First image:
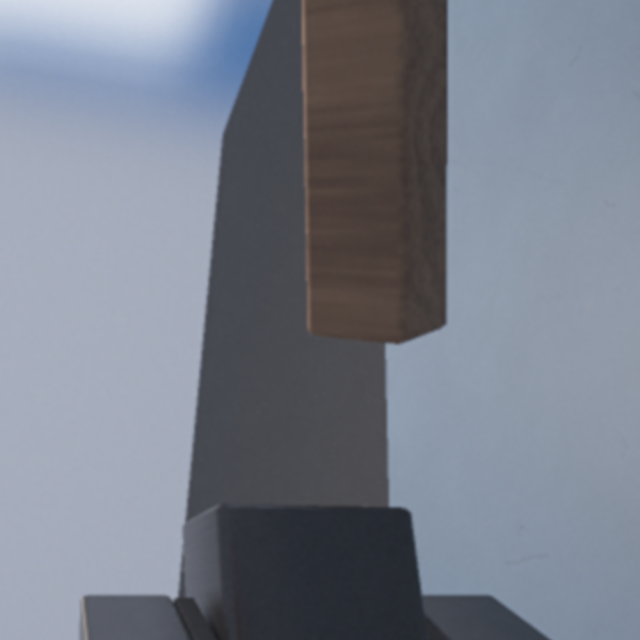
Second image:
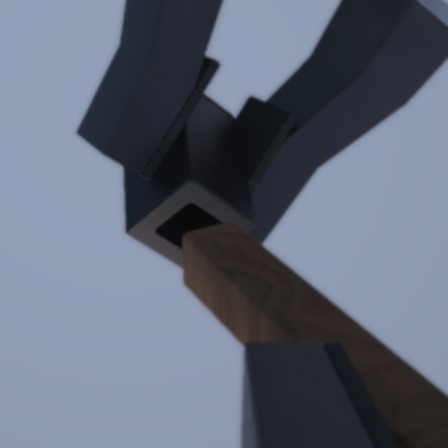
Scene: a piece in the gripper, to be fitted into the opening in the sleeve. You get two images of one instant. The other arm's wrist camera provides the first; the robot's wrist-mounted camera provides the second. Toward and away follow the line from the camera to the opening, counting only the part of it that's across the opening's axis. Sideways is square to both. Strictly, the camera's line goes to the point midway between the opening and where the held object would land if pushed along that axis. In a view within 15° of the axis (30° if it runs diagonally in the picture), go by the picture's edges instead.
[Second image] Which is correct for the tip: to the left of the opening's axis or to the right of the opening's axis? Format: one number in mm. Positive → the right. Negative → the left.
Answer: +2.3

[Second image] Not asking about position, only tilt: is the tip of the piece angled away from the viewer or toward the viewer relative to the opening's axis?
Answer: Away

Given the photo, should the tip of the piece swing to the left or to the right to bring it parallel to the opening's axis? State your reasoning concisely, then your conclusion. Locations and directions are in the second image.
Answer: Tip at (207, 252)
30 mm back along its center line: (322, 357)
If it were straight, that would be at (231, 425)
The difference has a component of 97.8 px to the right
At about 7.94 px/mm, that's 97.8 / 7.94 = 12.3 mm
Its back end leans asin(12.3 / 30) = 24° that way, so its tip points to the left
=> Right

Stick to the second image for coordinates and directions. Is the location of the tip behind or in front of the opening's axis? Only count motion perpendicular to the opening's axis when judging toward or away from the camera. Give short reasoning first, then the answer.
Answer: The second image: tip at (207, 252), opening at (191, 229)
The first image: tip at (376, 332), opening at (287, 515)
Let g be the gap along the axis, d the offset away from the second image's camera, and s the offset to the right in the second image
s ≈ 2.3 mm
In the second image it looks 3.8 mm out along the axis: 0.72 g + 0.7 d - 0.01 s = 3.8
In the first image it looks 16.9 mm out along the axis: 0.99 g - 0.04 d + 0.1 s = 16.9
Solving: g = 16.4 mm, d = -11.4 mm
=> In front
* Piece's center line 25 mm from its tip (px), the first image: (374, 62)
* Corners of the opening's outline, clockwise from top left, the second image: (153, 231), (190, 202), (228, 227), (191, 255)
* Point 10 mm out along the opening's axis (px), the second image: (196, 271)
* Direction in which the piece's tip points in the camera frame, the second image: [-0.39, -0.29, 0.87]
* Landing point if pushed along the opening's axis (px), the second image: (198, 182)
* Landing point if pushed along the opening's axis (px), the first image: (398, 506)

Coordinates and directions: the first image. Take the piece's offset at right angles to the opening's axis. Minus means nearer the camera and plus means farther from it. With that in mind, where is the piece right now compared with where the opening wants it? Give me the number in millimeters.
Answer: -6.0 mm

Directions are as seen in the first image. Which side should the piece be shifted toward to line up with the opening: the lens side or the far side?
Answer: the far side
